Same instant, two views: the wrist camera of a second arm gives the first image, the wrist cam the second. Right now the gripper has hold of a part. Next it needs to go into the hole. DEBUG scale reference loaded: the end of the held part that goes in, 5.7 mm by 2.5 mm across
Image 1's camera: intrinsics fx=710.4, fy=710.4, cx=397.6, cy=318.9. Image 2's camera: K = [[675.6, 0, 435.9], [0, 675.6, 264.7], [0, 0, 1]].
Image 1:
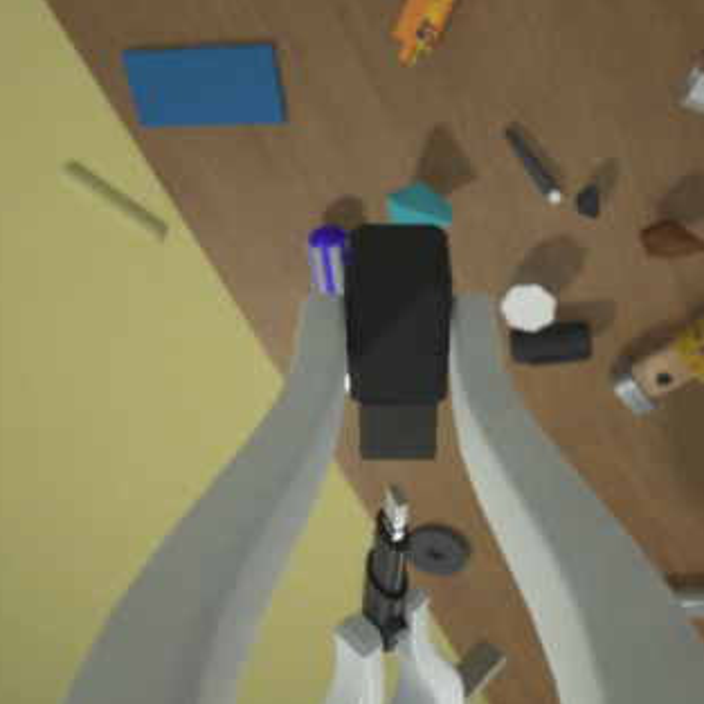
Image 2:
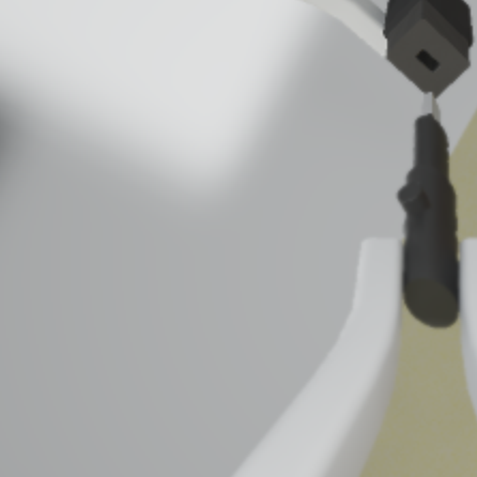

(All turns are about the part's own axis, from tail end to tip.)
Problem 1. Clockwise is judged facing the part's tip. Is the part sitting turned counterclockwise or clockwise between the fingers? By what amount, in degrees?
Clockwise, 21.7 deg
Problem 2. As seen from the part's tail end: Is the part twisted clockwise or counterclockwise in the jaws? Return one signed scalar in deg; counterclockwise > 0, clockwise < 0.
21.7
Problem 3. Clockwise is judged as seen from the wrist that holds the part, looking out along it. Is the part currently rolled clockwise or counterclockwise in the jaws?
Counterclockwise
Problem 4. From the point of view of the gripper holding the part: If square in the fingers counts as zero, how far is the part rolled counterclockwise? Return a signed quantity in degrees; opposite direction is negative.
21.7
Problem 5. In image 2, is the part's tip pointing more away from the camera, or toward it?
Away
